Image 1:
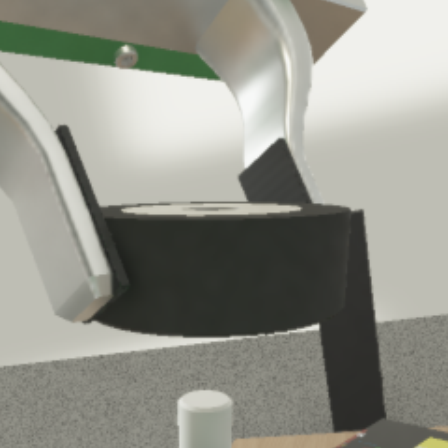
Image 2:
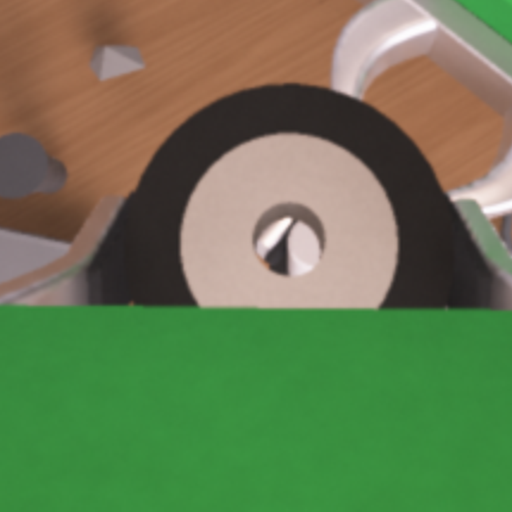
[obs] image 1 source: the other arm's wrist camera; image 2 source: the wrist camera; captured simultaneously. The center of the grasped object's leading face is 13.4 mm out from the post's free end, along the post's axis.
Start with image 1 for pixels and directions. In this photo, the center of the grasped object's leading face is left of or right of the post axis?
Right

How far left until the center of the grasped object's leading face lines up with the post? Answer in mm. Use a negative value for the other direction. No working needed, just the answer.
+1.0

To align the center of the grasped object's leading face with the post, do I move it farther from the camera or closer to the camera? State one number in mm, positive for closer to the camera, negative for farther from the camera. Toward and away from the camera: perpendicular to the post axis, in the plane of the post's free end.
+5.0
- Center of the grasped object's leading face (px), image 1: [212, 304]
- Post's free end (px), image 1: [205, 398]
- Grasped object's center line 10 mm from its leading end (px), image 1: [211, 237]
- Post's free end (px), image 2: [314, 242]
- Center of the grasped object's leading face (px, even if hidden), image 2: [288, 251]
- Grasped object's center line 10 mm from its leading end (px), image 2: [288, 242]
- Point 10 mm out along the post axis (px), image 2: [317, 233]
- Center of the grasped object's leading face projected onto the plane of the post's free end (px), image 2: [287, 262]
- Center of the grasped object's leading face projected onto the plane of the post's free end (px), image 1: [211, 387]
